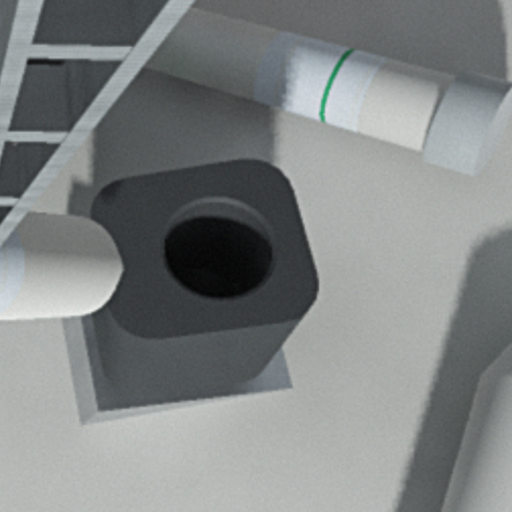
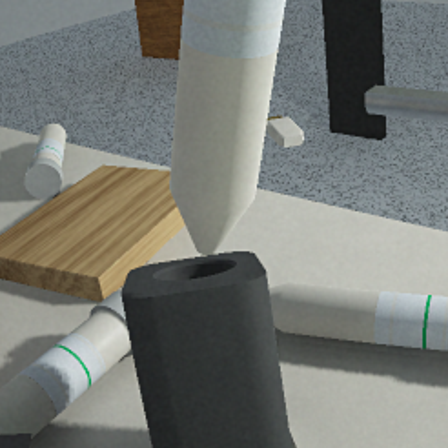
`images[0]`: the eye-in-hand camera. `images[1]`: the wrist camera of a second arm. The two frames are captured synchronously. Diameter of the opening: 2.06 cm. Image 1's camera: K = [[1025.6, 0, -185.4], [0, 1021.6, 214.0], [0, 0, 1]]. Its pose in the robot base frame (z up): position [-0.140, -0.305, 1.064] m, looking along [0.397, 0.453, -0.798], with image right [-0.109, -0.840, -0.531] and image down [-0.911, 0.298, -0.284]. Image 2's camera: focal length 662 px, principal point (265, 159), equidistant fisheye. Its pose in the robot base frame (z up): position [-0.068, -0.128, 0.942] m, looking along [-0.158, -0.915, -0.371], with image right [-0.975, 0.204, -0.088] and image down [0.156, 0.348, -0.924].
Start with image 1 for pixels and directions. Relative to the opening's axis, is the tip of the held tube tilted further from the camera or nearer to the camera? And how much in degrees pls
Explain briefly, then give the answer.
Tip at (111, 266)
30 mm back along its center line: (36, 264)
If it were straight, that would be at (117, 212)
The difference has a component of 61.0 px nearer to the camera
At about 5.47 px/mm, that's 61.0 / 5.47 = 11.2 mm
Its rear end leans asin(11.2 / 30) = 22° that way, so its tip points further from the camera
Answer: further, 22 degrees
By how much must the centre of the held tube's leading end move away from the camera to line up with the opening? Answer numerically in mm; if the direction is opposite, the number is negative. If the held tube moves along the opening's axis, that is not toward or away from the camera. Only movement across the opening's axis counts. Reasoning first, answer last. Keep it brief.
Image 1: tip at (111, 266), opening at (218, 247)
Image 2: tip at (206, 248), opening at (194, 269)
Let g be the gap along the axis, d the offset away from image 1's camera, and s the offset to the right in image 1
s ≈ -18.6 mm
In image 1 it looks -10.2 mm out along the axis: 0.35 g + 0.93 d + 0.11 s = -10.2
In image 2 it looks 4.2 mm out along the axis: 0.98 g + 0.08 d + 0.19 s = 4.2
Solving: g = 8.9 mm, d = -12.1 mm
Answer: 12.1
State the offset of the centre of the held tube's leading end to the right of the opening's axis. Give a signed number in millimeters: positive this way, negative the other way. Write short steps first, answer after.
Tip at (111, 266), opening at (218, 247)
Gap along the axis ≈ 8.9 mm
Pushed straight in, it lands at (110, 279)
Its miss has a component of 96.8 px to the left
Scale that way ≈ 5.2 px/mm
Offset = 96.8 / 5.2 = 18.6 mm
Answer: -18.6
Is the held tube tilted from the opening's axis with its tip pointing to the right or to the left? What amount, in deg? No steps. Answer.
right, 22 degrees
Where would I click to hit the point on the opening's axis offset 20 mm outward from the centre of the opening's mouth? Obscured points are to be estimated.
(231, 212)
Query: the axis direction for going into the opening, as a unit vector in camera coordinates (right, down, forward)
[0.23, 0.35, 0.91]
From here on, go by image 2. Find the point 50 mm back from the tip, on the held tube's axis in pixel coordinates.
(229, 41)
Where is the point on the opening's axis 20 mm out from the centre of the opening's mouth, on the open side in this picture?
(183, 194)
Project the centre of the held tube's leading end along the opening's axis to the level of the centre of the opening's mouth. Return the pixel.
(212, 286)
